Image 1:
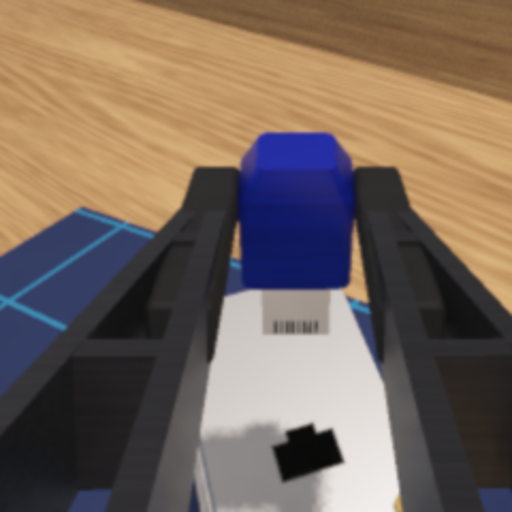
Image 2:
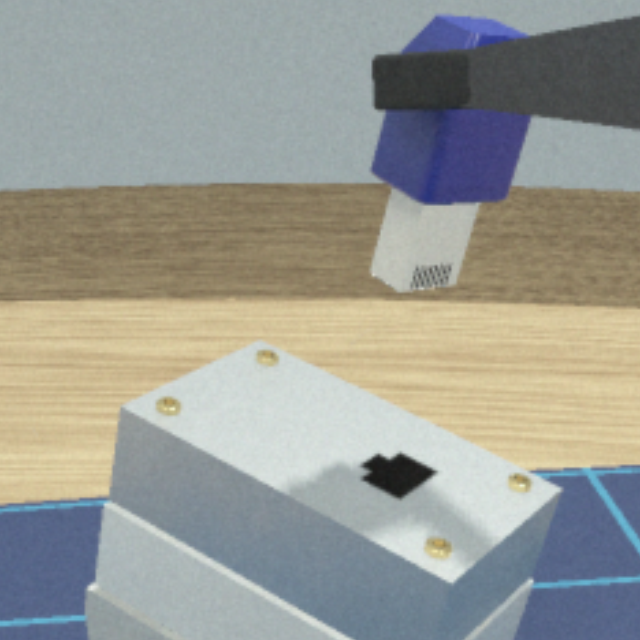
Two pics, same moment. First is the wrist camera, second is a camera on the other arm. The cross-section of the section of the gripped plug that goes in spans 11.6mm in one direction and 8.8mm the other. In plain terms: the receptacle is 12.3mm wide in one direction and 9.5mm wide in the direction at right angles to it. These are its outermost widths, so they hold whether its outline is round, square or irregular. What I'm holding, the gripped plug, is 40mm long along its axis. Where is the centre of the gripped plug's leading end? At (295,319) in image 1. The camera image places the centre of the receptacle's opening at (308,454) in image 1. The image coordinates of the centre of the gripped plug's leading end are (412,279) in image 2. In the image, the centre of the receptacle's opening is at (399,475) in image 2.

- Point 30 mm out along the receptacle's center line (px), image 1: (306,353)
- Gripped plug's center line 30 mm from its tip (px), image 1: (296,196)
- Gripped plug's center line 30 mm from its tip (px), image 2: (466,89)
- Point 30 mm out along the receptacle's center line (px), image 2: (445,305)
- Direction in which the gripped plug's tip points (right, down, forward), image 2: [-0.23, 0.77, 0.59]
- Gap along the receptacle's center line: 32 mm
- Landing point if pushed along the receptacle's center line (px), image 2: (367,459)
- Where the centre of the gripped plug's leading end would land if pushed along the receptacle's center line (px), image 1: (299,426)
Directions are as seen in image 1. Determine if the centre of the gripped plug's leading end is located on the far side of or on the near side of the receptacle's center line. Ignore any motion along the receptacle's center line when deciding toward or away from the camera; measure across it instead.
Far side
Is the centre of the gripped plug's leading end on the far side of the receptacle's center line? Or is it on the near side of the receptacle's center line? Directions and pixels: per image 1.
Far side
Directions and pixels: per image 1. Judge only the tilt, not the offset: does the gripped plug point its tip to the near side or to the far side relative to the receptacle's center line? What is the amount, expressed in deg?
Far side, 1 deg
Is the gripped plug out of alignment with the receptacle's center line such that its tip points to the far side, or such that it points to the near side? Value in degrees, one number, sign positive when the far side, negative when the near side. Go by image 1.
1
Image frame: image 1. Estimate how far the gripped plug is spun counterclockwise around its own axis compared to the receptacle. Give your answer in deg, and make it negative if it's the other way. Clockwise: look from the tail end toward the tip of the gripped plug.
-17
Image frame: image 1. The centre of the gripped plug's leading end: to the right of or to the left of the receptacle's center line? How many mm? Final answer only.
Left, 2 mm
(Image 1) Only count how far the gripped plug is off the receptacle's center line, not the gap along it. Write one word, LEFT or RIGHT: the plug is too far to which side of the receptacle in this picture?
LEFT
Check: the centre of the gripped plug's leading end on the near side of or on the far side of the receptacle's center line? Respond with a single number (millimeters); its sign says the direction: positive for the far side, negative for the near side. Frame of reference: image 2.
3
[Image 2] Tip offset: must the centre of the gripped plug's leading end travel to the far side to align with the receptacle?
No
